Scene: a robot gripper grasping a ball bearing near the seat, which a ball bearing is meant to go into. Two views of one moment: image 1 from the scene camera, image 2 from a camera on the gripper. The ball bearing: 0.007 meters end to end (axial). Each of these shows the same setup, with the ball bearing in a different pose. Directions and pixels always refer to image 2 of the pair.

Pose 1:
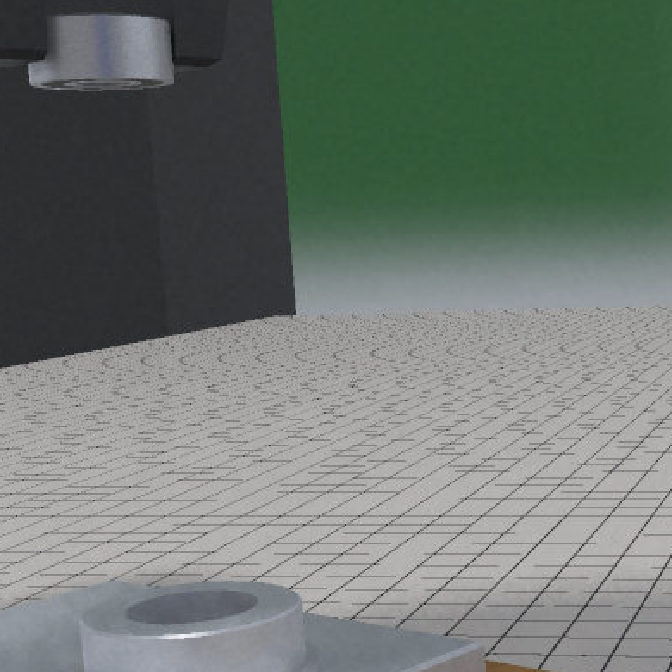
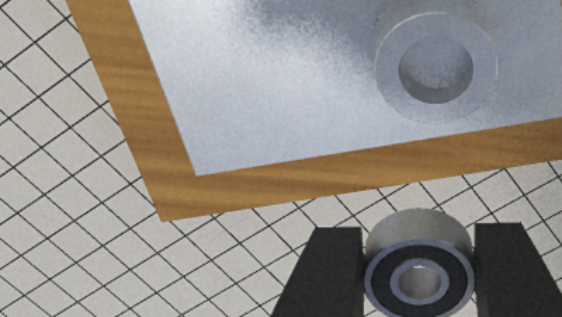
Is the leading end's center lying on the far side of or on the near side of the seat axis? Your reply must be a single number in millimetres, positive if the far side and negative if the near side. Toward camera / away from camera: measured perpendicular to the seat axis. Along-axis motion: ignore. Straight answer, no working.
-0.8
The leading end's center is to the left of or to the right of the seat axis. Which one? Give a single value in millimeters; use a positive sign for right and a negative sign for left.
-5.2
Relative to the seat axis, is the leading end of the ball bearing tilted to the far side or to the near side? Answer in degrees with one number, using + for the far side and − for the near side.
0
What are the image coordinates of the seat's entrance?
[436, 70]
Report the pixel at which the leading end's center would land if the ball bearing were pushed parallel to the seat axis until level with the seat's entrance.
[414, 68]

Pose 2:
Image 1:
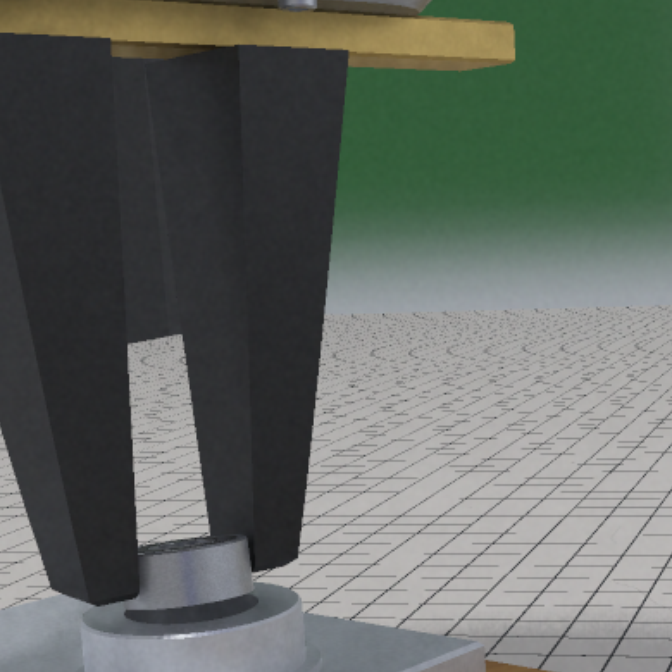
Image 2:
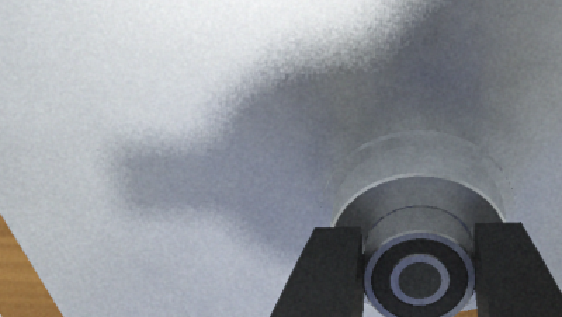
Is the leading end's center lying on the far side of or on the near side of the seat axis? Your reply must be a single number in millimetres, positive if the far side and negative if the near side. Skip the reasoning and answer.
-0.2
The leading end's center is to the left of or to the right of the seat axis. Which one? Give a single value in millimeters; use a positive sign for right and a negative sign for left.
-0.2
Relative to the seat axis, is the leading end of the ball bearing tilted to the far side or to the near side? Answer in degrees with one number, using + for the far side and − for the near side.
7
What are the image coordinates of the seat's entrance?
[419, 250]
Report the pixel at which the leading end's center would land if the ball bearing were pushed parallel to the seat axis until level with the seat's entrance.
[418, 249]

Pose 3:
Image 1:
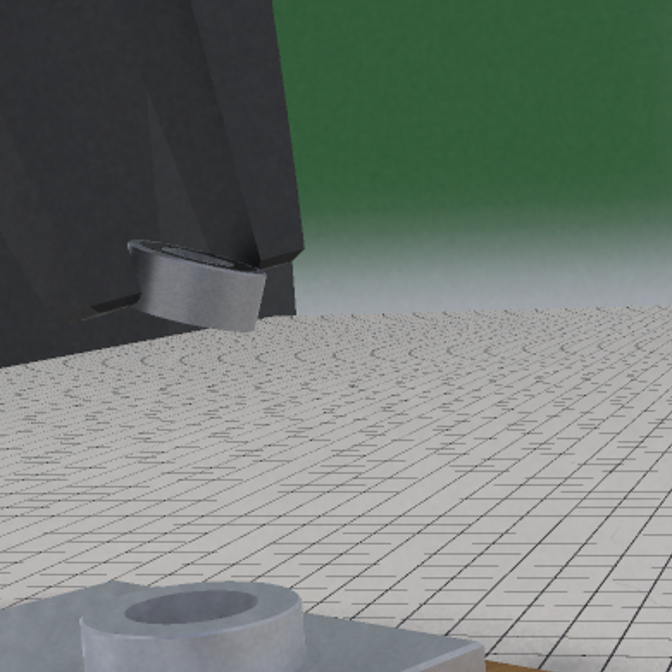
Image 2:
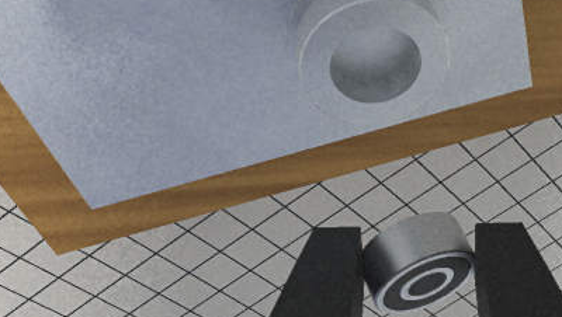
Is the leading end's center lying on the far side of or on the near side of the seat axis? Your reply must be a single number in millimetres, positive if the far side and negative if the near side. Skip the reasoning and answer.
7.2
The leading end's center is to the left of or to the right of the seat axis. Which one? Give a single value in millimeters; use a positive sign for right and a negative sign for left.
-2.0
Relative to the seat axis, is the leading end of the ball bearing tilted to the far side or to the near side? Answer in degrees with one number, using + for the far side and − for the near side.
-14
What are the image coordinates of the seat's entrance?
[376, 66]
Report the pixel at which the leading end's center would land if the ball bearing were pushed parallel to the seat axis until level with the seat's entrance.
[373, 97]

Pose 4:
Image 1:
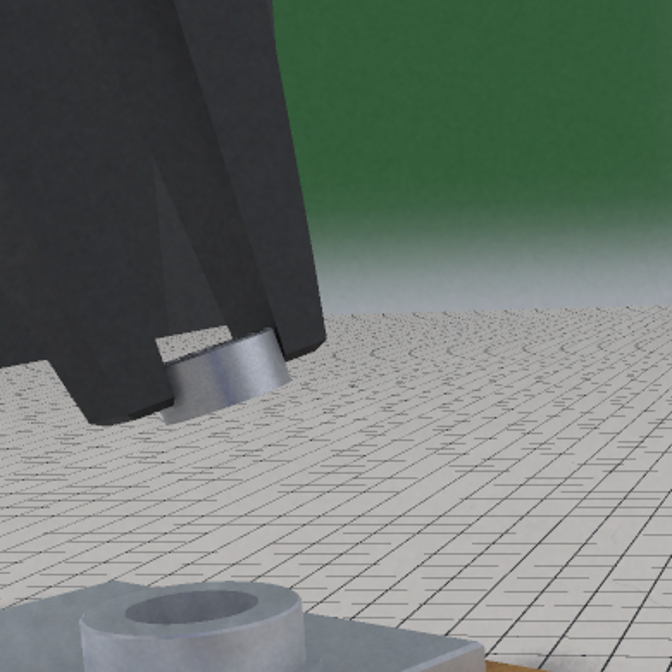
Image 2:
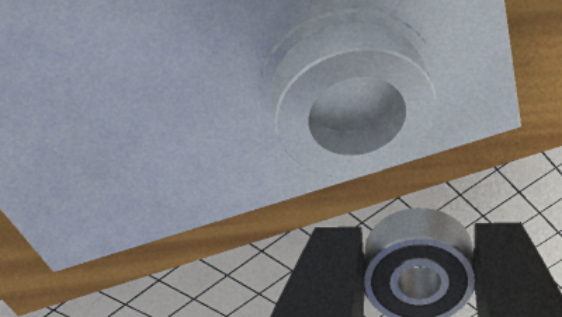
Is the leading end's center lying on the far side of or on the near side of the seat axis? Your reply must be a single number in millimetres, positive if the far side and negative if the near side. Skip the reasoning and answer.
7.4
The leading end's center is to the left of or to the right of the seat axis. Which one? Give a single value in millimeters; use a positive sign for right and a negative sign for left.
3.2
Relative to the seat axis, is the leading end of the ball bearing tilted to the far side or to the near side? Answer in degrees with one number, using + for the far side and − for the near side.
12
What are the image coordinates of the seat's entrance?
[357, 117]
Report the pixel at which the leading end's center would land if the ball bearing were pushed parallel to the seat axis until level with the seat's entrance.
[383, 141]
